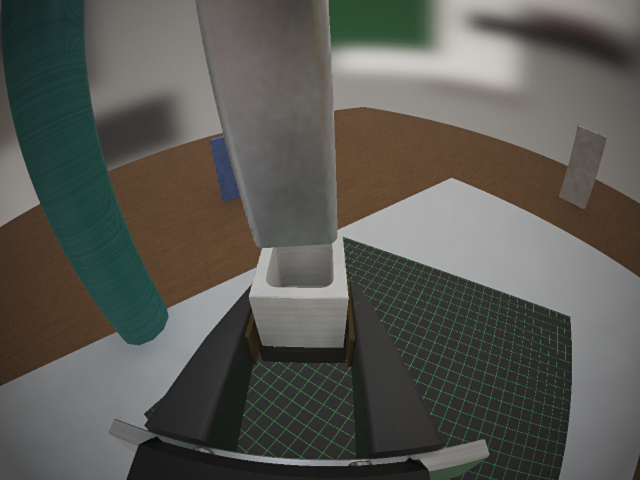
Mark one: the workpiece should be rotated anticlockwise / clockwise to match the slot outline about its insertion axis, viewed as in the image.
clockwise
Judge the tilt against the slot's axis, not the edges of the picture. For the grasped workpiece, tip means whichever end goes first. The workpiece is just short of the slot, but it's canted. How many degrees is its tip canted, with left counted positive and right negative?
-4°
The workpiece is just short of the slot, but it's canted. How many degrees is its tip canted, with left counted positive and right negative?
-4°
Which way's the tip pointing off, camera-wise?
Away from the camera.
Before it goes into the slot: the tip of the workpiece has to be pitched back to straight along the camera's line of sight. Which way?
Toward the lens
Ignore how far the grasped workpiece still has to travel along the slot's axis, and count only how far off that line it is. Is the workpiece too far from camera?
No
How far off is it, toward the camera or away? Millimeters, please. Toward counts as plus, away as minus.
+17.8 mm
